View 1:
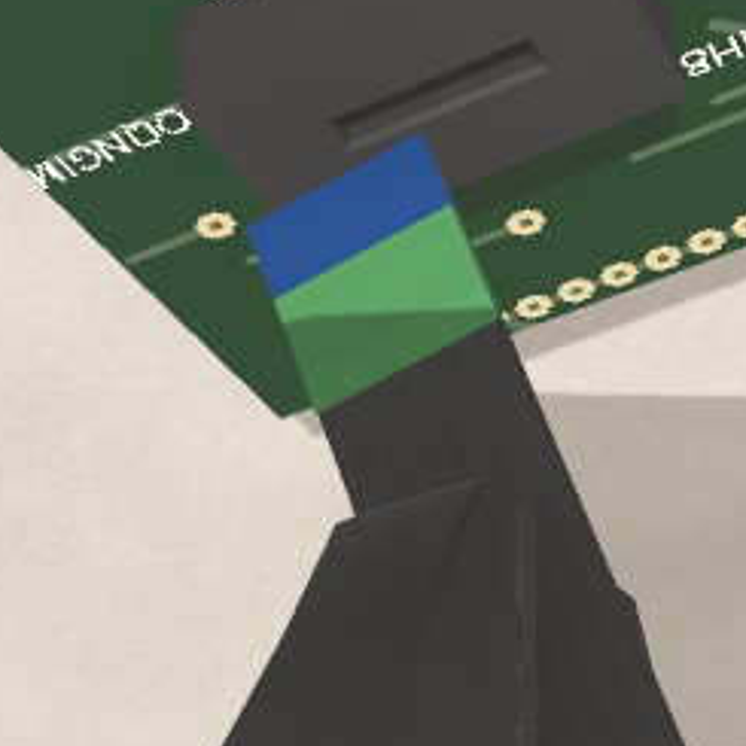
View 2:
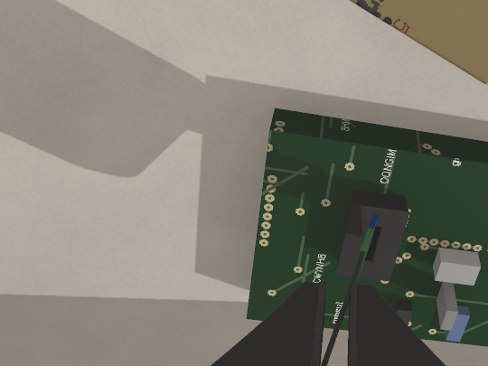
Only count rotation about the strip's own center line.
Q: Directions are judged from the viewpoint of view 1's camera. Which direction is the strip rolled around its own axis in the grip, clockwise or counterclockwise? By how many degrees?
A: 7 deg clockwise
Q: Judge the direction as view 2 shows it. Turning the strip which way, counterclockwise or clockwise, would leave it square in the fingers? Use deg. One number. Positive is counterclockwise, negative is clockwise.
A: 7
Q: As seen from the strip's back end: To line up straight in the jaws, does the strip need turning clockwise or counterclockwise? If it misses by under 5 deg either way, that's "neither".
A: counterclockwise
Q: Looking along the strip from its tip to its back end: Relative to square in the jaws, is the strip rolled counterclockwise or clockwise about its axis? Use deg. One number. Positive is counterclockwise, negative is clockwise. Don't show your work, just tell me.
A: 7
